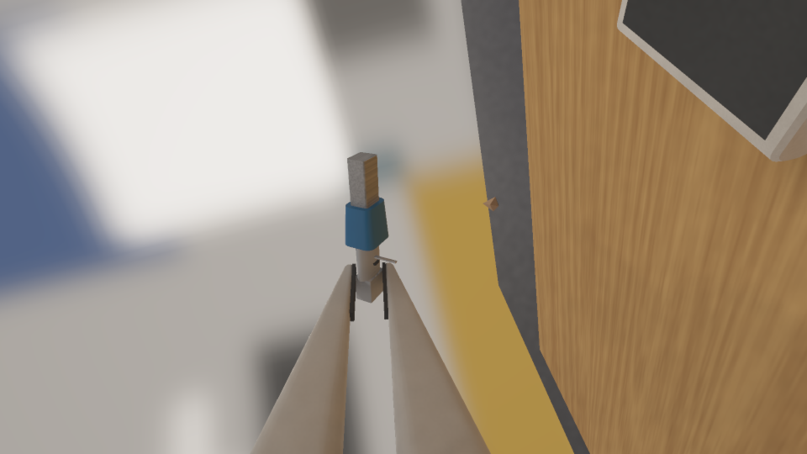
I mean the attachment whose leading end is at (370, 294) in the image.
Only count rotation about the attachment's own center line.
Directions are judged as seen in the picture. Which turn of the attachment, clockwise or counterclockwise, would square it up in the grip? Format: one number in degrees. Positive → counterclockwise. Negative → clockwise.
+31
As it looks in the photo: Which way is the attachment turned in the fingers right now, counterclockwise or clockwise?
clockwise
